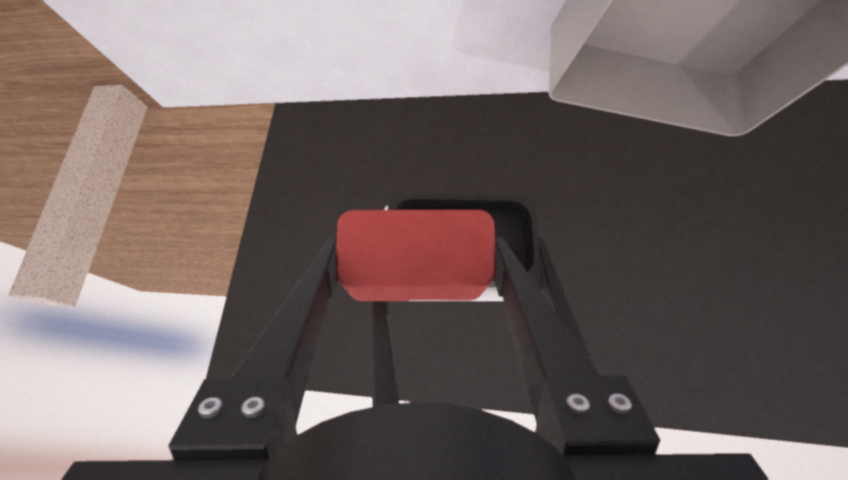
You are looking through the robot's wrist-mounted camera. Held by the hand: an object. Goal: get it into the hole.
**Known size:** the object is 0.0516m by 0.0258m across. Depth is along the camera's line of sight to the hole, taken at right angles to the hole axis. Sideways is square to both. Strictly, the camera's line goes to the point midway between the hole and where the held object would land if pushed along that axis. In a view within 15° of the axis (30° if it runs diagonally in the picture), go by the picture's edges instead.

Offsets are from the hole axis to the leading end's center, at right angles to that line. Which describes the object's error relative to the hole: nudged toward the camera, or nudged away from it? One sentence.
It's nudged toward the camera.

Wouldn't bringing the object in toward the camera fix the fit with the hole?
No

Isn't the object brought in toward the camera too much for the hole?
Yes

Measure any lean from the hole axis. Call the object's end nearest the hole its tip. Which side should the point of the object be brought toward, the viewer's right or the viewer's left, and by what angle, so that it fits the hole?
The viewer's left, 3°

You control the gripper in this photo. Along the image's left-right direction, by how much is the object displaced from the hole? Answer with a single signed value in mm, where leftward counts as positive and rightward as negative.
+13 mm
